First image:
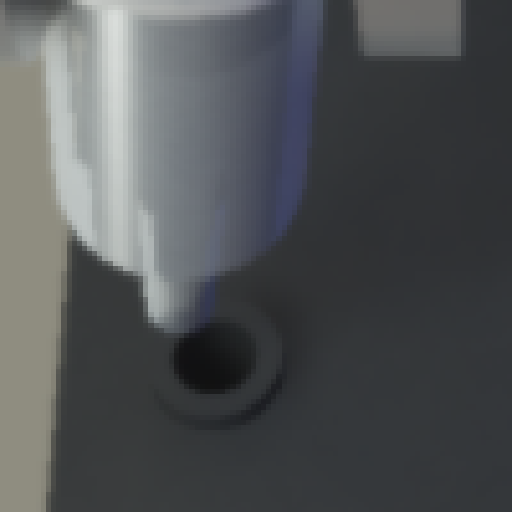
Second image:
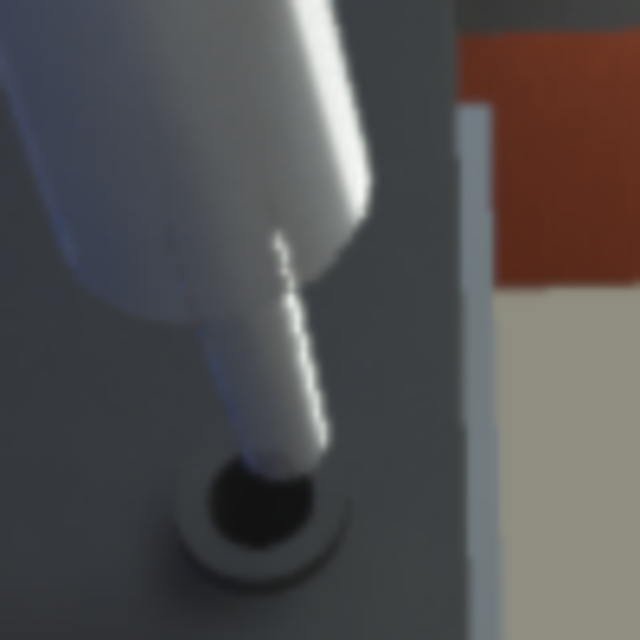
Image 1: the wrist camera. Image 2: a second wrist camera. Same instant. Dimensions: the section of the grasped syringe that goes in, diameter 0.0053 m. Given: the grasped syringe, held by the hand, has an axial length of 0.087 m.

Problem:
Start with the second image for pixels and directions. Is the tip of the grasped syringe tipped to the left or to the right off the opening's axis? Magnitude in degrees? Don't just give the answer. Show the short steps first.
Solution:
Tip at (284, 444)
30 mm back along its center line: (183, 94)
If it were straight, that would be at (253, 150)
The difference has a component of 64.4 px to the left
At about 22.59 px/mm, that's 64.4 / 22.59 = 2.9 mm
Its back end leans asin(2.9 / 30) = 6° that way, so its tip points to the right
So: 6° right
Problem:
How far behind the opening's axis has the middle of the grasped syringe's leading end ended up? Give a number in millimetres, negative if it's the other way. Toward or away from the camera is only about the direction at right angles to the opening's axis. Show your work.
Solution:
The second image: tip at (284, 444), opening at (260, 499)
The first image: tip at (181, 303), opening at (215, 356)
Let g be the gap along the axis, d the offset away from the second image's camera, and s the offset to the right in the second image
s ≈ 1.5 mm
In the second image it looks 2.6 mm out along the axis: 0.42 g + 0.91 d - 0.01 s = 2.6
In the first image it looks 3.9 mm out along the axis: 0.45 g - 0.89 d + 0.1 s = 3.9
Solving: g = 7.3 mm, d = -0.5 mm
So: -0.5
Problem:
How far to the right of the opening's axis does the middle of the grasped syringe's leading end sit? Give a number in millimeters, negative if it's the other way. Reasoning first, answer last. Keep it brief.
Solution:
Tip at (284, 444), opening at (260, 499)
Gap along the axis ≈ 7.3 mm
Pushed straight in, it lands at (290, 504)
Its miss has a component of 28.9 px to the right
Scale that way ≈ 19.0 px/mm
Offset = 28.9 / 19.0 = 1.5 mm
So: +1.5
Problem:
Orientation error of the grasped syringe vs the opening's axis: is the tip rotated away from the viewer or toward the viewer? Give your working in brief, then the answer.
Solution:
If it were straight, the grasped syringe would be seen about 26° from end-on
It's seen about 33° from end-on
Its back end leans 33 - 26 = 7° away from the viewer, so its tip points toward the viewer
So: Toward
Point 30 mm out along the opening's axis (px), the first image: (168, 133)
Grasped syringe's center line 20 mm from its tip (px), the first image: (181, 182)
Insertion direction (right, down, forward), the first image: [-0.09, 0.57, 0.82]
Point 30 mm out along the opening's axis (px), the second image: (228, 224)
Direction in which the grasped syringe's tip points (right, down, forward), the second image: [0.03, 0.67, 0.75]
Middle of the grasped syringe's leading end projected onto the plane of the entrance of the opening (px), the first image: (191, 352)
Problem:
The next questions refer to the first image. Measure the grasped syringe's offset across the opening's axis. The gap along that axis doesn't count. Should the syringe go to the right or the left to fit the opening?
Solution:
It should go to the right.
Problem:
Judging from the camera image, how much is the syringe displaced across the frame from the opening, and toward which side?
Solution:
1.5 mm toward the left
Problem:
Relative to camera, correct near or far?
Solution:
Near
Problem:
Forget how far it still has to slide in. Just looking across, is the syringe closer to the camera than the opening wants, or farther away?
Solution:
farther away
